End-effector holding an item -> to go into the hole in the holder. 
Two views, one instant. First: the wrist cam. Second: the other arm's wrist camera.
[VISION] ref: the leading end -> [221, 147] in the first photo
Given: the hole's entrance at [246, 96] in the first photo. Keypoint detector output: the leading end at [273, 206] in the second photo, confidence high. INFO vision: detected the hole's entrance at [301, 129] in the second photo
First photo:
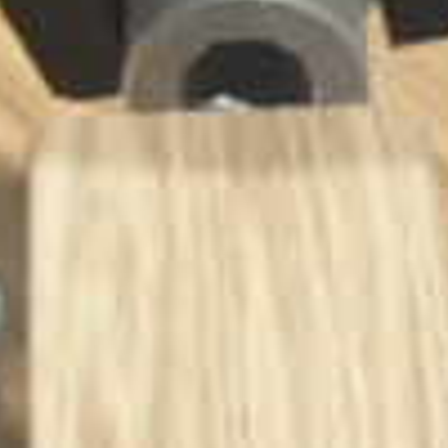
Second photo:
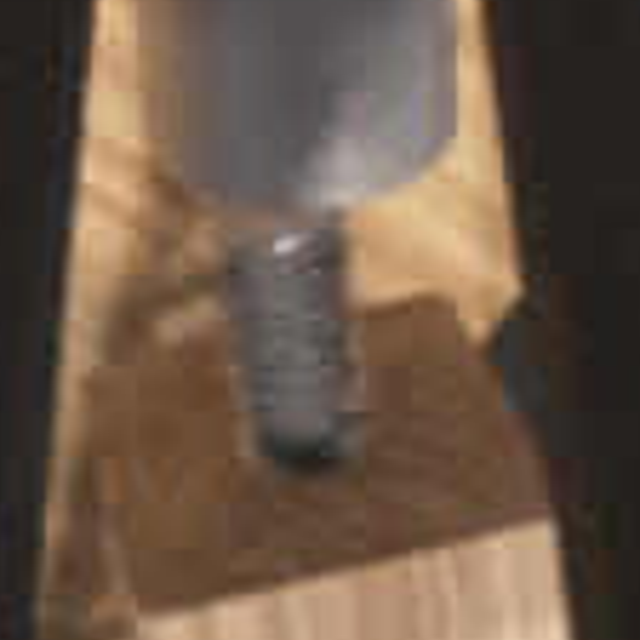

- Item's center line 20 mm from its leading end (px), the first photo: [236, 319]
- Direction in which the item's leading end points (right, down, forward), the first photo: [-0.05, -0.46, 0.89]
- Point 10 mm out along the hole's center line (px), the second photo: [310, 283]
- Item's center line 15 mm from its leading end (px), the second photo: [305, 430]
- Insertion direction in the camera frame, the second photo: [-0.06, -0.92, -0.38]
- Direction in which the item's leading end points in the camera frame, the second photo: [-0.12, -0.93, -0.34]
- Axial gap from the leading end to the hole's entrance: 5 mm
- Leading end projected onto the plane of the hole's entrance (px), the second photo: [268, 127]
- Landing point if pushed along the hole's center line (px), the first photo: [222, 106]
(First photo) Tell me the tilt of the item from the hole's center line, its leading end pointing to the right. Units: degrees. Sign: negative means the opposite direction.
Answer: -3
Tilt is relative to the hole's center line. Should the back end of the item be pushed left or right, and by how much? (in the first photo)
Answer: Left, 3°
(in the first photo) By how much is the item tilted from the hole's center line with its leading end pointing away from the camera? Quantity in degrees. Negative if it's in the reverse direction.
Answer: +3
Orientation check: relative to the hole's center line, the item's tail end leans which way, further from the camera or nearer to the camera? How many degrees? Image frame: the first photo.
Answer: Nearer, 3°
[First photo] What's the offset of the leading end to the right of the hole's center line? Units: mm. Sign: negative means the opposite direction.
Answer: -2
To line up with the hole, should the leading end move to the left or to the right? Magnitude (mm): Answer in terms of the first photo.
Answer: Right, 2 mm
